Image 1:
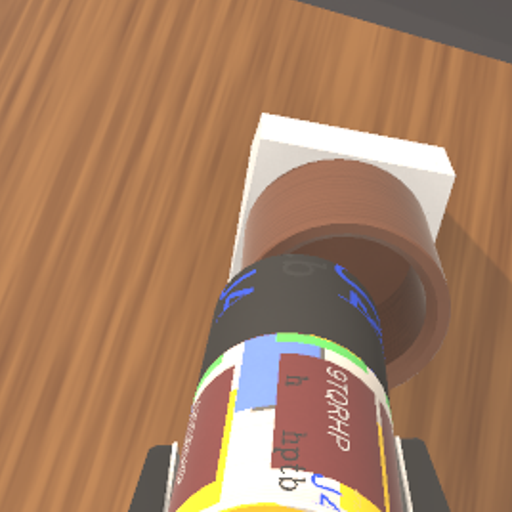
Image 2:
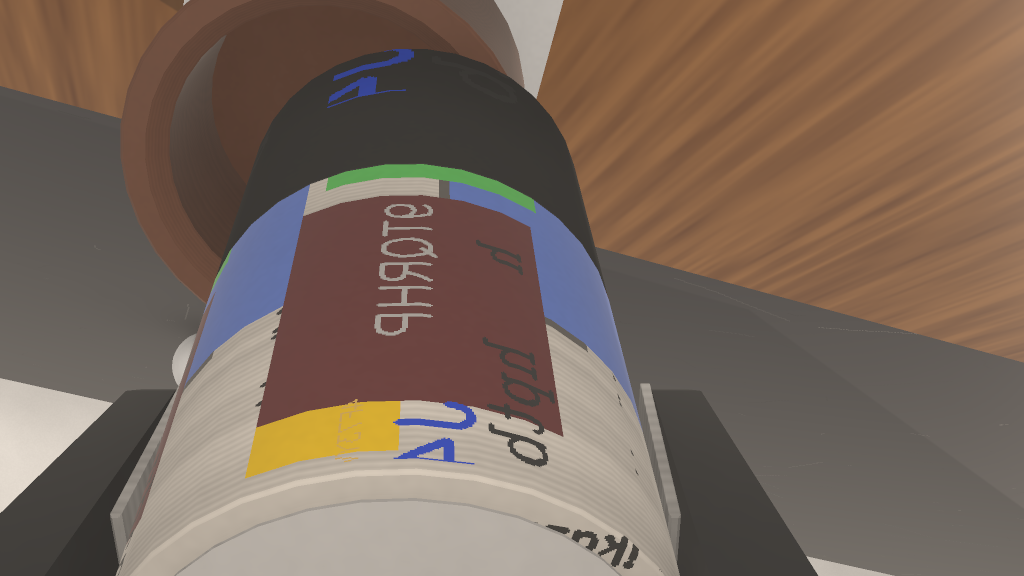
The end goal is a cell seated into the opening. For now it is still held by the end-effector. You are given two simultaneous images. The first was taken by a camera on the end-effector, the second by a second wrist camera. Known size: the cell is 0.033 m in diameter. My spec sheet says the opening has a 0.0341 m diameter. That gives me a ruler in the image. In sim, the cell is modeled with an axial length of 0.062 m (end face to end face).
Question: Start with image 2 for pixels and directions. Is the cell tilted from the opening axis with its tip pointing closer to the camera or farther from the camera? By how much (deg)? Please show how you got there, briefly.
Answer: Tip at (416, 204)
30 mm back along its center line: (410, 375)
If it were straight, that would be at (393, 349)
The difference has a component of 21.6 px farther from the camera
At about 11.1 px/mm, that's 21.6 / 11.1 = 1.9 mm
Its back end leans asin(1.9 / 30) = 4° that way, so its tip points closer to the camera
Final answer: closer, 4°
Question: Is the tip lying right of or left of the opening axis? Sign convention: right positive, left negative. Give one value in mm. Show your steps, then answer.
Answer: Tip at (416, 204), opening at (327, 171)
Gap along the axis ≈ 5.8 mm
Pushed straight in, it lands at (419, 183)
Its miss has a component of 92.4 px right
Scale that way ≈ 9.5 px/mm
Offset = 92.4 / 9.5 = 9.7 mm
Final answer: 9.7
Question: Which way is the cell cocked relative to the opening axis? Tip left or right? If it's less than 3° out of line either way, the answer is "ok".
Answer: left
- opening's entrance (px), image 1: (343, 314)
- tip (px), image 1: (296, 328)
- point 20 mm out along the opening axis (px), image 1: (351, 384)
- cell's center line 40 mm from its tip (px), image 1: (287, 484)
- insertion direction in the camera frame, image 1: [0.03, -0.33, 0.94]
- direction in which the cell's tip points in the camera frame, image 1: [0.08, -0.25, 0.96]
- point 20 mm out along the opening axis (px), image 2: (297, 250)
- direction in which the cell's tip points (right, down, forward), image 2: [-0.05, -0.52, 0.85]
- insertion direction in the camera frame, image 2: [-0.01, -0.45, 0.89]
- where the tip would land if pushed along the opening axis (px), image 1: (295, 310)
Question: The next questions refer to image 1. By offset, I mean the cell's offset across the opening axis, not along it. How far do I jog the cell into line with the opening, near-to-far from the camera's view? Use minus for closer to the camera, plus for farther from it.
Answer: +1.6 mm
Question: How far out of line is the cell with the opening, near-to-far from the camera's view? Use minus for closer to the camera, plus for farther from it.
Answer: -1.6 mm
